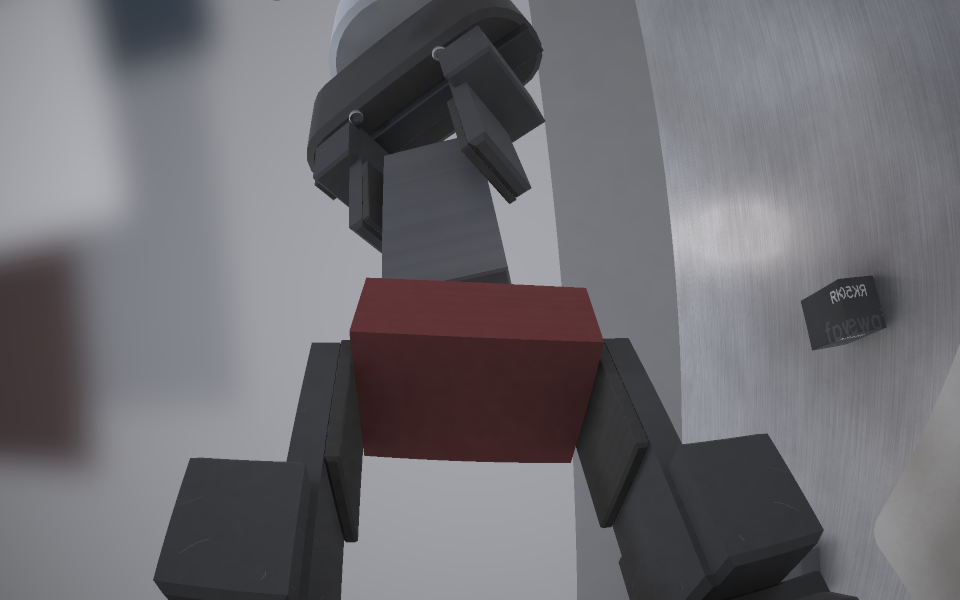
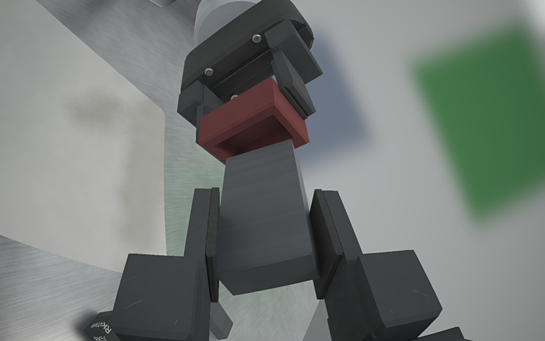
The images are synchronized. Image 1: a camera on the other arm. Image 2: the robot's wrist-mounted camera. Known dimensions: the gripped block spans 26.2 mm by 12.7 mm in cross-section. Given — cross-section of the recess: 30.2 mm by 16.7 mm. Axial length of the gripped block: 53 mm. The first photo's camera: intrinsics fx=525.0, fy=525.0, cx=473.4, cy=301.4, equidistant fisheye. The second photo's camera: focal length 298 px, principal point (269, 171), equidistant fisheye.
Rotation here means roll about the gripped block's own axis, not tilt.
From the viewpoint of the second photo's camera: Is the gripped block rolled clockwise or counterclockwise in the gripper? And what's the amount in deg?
24° counterclockwise
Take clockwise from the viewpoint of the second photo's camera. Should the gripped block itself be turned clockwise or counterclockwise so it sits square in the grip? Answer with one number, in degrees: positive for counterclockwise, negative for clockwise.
-24
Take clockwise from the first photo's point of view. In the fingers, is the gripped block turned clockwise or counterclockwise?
Clockwise
